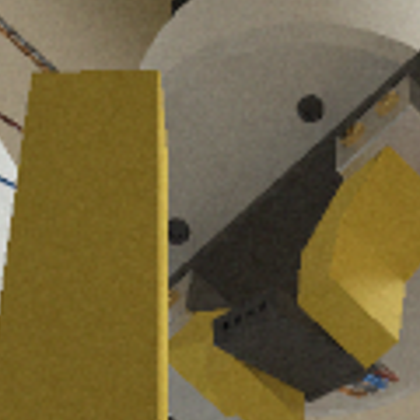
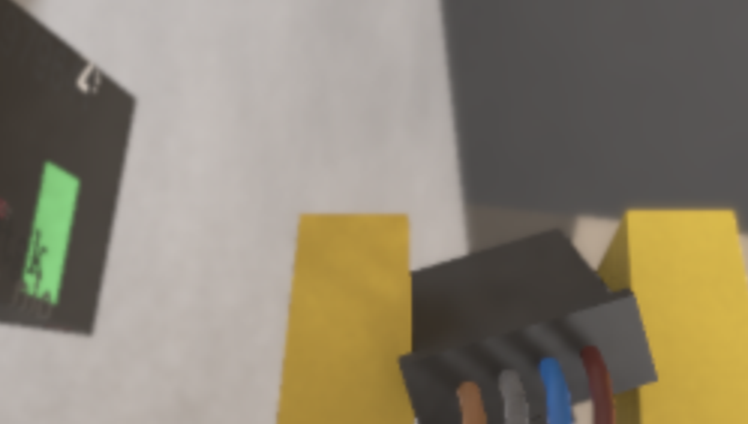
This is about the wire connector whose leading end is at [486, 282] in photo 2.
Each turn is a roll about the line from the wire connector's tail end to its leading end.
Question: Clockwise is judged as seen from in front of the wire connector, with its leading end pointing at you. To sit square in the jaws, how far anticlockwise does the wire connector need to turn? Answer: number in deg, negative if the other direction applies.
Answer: +17
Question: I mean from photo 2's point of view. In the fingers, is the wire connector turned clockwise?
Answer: no
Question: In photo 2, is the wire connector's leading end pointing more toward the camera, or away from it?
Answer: away
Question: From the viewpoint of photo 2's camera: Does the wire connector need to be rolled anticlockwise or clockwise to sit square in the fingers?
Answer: clockwise
